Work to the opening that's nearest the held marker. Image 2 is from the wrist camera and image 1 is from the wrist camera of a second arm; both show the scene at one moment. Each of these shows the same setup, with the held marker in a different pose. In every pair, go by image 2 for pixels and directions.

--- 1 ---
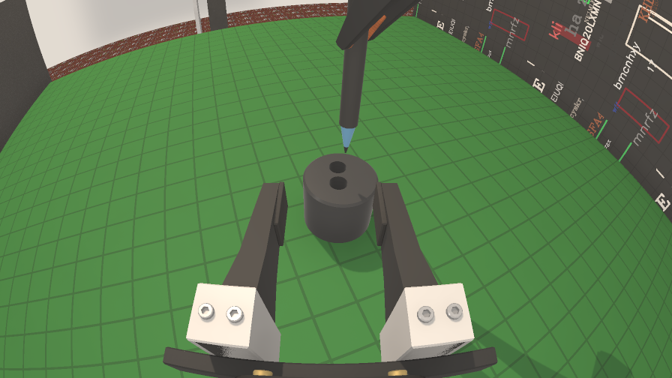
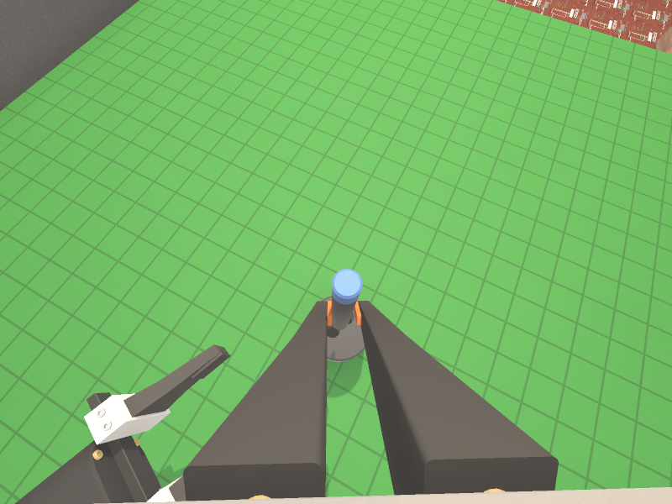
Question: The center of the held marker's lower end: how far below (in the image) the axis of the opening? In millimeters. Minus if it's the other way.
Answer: -0.2

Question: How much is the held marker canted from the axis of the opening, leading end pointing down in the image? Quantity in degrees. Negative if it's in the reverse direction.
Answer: 0
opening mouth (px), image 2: [332, 329]

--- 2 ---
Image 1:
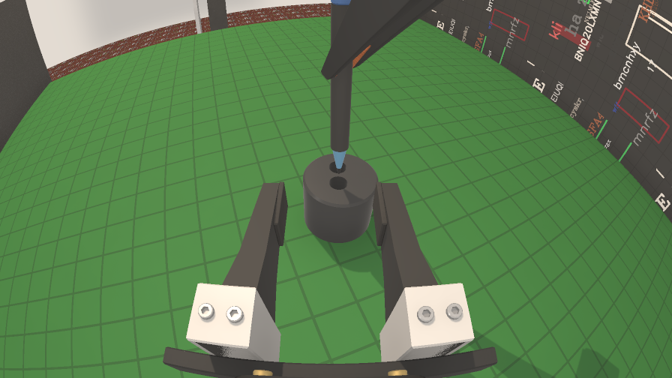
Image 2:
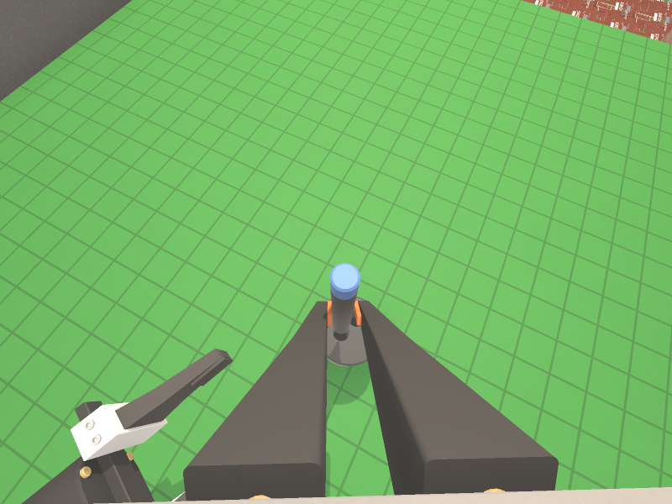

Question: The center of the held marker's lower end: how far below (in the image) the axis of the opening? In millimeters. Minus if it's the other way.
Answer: 0.0

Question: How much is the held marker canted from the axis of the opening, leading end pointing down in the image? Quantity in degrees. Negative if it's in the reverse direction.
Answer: 2
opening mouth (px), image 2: [341, 332]
